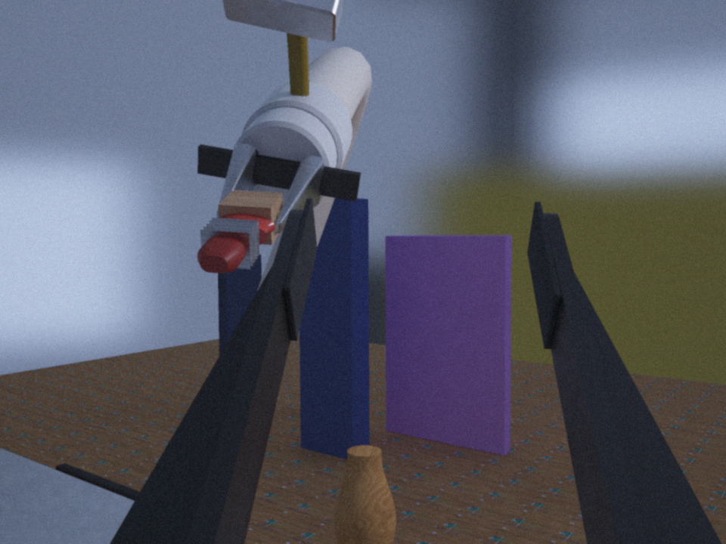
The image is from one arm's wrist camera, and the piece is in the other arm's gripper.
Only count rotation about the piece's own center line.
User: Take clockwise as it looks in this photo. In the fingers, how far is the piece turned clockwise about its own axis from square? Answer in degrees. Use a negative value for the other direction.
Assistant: -6.7
